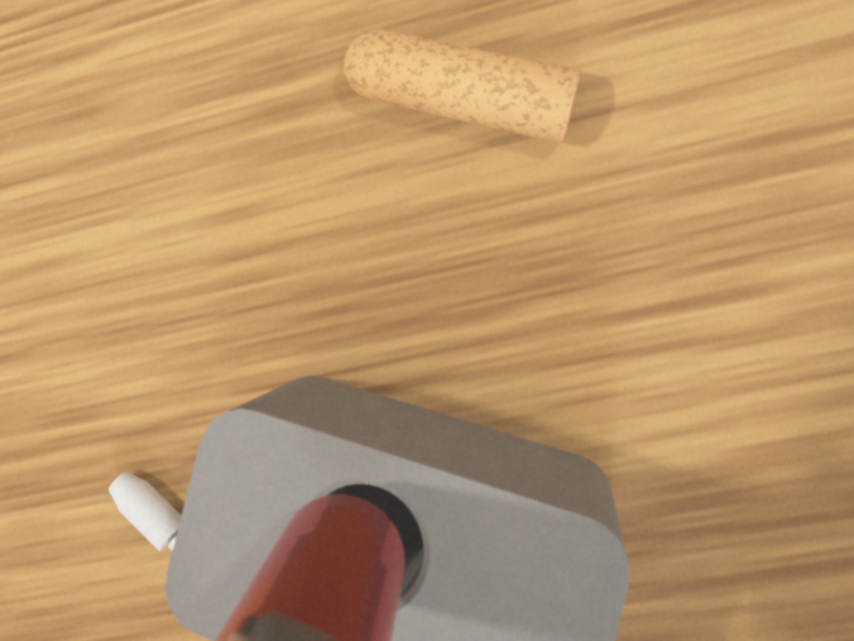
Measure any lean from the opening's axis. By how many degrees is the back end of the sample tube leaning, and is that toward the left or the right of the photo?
6°, toward the right.
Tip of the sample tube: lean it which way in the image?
Right
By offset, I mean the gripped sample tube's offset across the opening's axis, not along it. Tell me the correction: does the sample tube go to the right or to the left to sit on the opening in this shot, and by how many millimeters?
To the right, 0.7 millimeters
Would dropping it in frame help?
Yes
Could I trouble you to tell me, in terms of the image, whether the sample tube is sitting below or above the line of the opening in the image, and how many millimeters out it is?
Above, 3.1 mm
